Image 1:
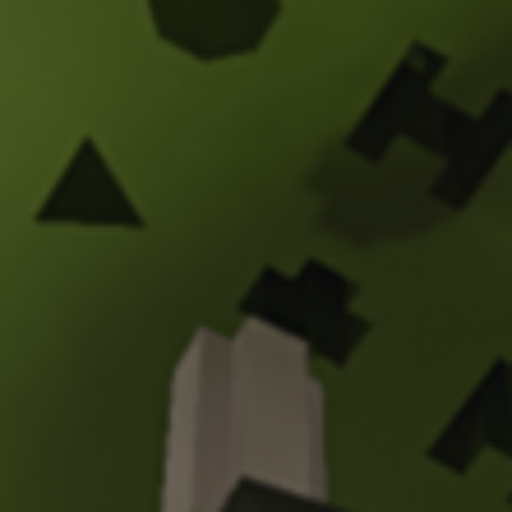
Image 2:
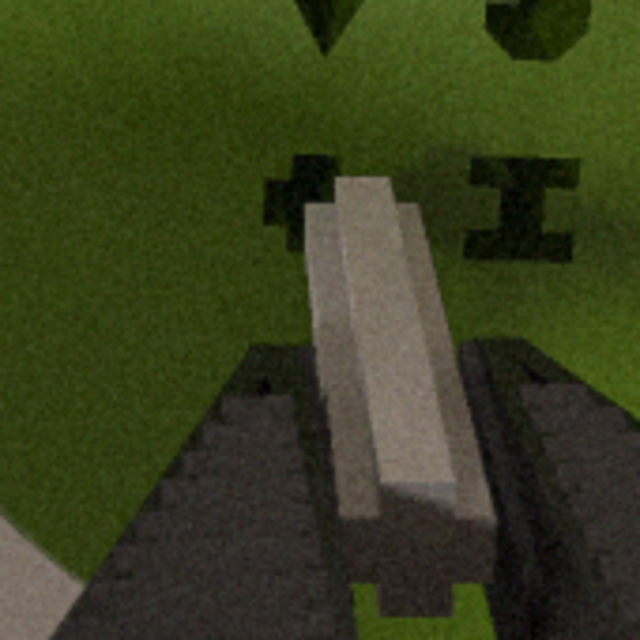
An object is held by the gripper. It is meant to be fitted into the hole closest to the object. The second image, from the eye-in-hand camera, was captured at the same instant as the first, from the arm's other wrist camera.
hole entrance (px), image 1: (304, 317)
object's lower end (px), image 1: (247, 377)
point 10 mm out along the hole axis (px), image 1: (304, 379)
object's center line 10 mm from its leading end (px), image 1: (245, 459)
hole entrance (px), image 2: (315, 204)
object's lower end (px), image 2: (361, 228)
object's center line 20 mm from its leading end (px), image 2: (382, 352)
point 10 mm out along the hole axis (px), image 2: (327, 250)
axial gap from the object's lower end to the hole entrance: 17.9 mm
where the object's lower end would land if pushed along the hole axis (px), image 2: (336, 147)
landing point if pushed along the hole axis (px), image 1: (253, 266)
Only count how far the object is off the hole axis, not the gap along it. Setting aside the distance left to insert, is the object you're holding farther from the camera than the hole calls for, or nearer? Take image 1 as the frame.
Nearer
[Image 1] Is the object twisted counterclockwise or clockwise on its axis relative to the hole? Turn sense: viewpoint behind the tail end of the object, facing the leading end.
counterclockwise
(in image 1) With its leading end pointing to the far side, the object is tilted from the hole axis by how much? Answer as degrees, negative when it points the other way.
-4
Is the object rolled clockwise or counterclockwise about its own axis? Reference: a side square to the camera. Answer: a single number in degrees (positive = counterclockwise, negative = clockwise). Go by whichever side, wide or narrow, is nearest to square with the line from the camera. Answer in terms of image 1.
-25
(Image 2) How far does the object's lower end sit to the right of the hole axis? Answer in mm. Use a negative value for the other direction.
4.1
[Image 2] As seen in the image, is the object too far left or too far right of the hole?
Too far right
